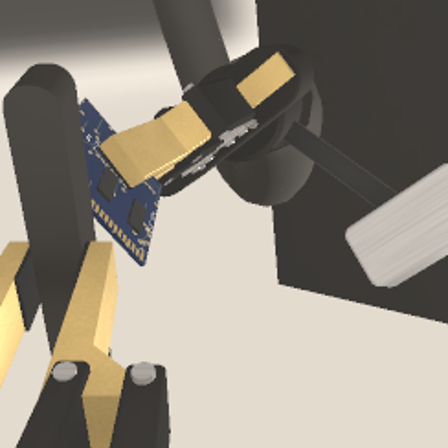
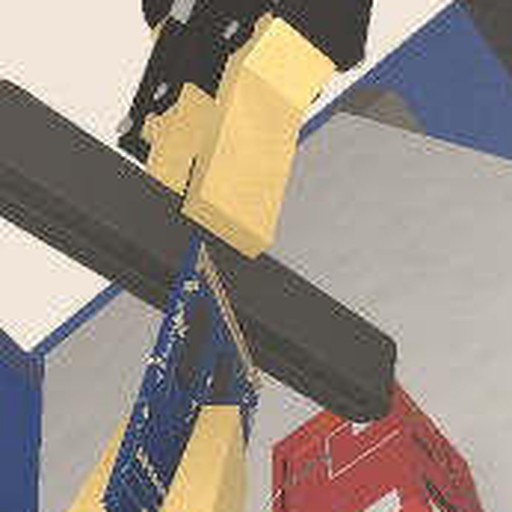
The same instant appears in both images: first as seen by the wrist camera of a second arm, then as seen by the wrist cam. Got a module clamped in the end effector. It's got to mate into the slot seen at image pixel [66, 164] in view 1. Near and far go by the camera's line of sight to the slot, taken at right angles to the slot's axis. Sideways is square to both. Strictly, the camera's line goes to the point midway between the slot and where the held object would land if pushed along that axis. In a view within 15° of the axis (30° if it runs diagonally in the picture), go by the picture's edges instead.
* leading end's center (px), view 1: (95, 216)
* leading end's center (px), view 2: (229, 315)
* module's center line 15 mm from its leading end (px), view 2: (211, 380)
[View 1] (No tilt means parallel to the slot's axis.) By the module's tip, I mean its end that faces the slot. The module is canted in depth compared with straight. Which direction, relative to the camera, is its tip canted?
Toward the camera
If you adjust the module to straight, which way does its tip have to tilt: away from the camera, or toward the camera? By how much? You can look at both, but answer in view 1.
Away from the camera, 2.0 degrees
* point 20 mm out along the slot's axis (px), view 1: (81, 132)
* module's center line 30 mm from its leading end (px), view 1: (113, 170)
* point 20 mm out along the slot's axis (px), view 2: (271, 445)
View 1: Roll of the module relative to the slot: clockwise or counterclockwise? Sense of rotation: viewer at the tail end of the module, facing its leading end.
clockwise
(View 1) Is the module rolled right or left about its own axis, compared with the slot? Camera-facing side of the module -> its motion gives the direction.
left
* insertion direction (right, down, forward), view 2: [0.04, -0.75, 0.66]
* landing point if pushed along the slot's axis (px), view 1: (94, 222)
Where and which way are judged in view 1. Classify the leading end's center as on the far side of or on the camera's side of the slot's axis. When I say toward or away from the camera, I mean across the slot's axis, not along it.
far side
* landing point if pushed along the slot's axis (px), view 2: (232, 303)
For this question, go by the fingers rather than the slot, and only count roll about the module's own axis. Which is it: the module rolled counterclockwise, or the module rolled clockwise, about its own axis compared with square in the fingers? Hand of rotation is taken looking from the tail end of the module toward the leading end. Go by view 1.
counterclockwise
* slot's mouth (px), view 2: (287, 358)
